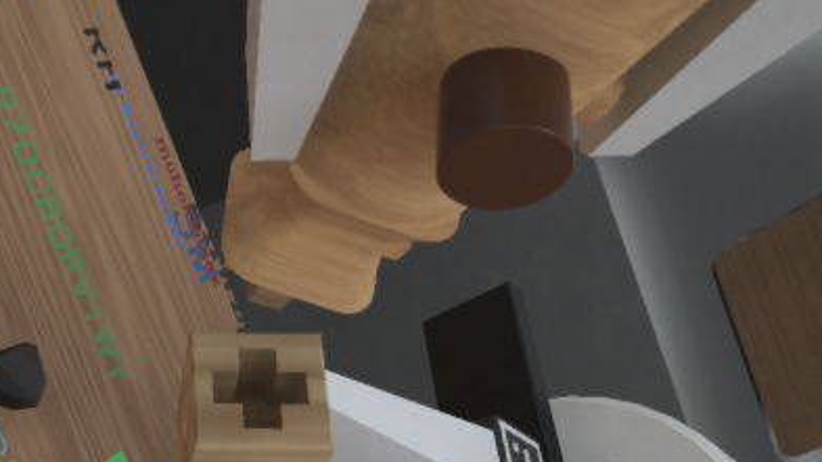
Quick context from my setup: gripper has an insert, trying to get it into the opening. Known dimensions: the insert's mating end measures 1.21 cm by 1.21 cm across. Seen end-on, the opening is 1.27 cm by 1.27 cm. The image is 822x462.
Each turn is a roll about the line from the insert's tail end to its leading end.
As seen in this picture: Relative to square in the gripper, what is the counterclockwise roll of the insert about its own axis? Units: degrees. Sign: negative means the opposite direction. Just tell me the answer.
-11

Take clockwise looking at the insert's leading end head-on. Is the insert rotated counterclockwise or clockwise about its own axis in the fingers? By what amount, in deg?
Counterclockwise, 11°

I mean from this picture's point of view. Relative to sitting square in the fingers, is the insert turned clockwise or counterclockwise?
Clockwise
